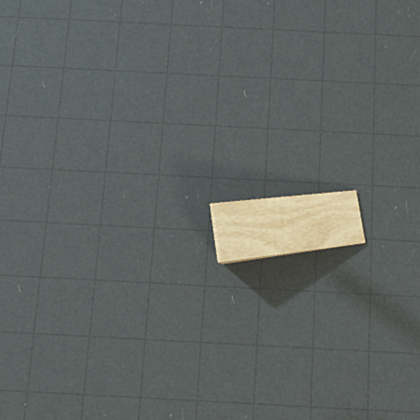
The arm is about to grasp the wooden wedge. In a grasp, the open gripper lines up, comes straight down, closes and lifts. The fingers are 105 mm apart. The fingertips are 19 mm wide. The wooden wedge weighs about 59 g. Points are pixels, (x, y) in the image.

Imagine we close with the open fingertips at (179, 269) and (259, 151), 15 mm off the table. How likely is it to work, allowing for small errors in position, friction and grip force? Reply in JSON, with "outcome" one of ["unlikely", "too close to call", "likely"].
{"outcome": "unlikely"}
